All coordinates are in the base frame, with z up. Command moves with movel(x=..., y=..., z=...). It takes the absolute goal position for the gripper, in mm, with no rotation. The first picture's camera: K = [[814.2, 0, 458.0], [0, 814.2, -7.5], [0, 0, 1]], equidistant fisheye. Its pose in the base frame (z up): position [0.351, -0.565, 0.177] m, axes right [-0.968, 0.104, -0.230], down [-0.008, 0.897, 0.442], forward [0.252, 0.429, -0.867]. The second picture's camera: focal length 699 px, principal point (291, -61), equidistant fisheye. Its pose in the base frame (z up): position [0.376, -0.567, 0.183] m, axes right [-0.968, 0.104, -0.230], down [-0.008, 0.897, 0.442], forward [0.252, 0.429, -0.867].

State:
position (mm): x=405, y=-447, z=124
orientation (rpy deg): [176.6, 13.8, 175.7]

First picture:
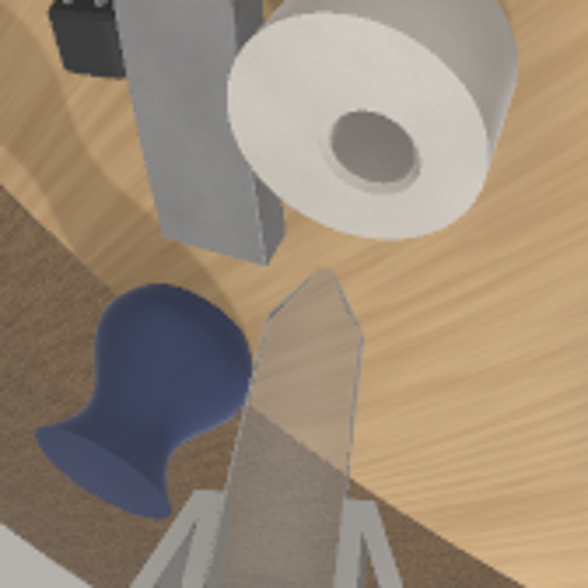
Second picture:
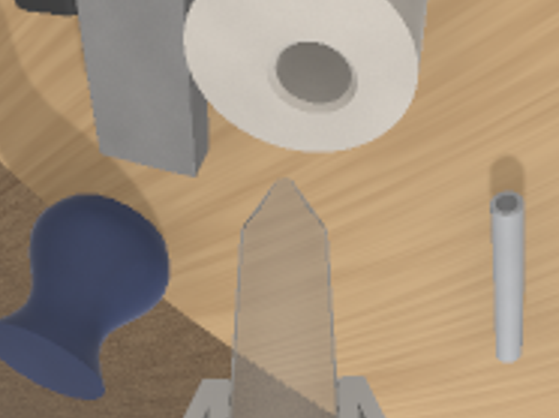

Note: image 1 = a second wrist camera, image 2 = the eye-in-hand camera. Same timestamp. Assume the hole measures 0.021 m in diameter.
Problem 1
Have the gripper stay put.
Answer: movel(x=405, y=-447, z=124)

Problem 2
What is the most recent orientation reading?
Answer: [176.6, 13.8, 175.7]
